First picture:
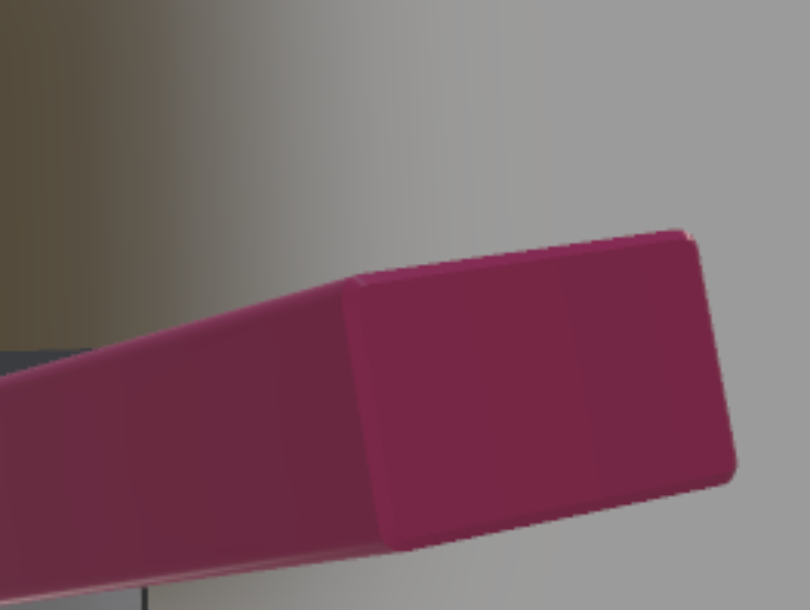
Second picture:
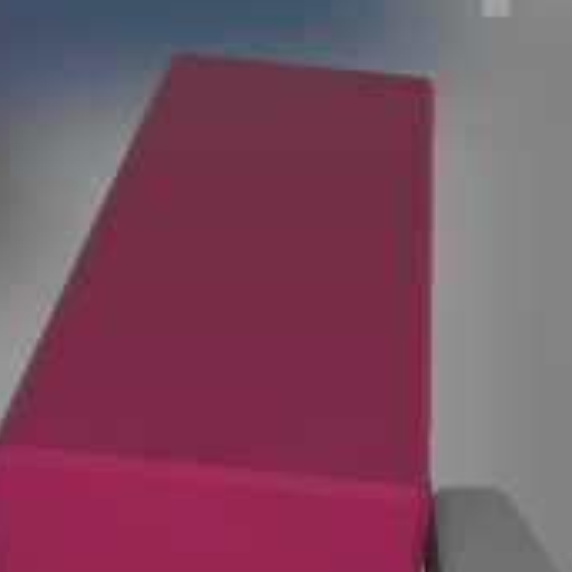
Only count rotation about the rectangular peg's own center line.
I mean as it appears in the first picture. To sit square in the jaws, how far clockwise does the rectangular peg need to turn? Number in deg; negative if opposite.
6

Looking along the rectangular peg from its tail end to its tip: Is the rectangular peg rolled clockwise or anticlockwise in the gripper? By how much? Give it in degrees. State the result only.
Clockwise, 6°
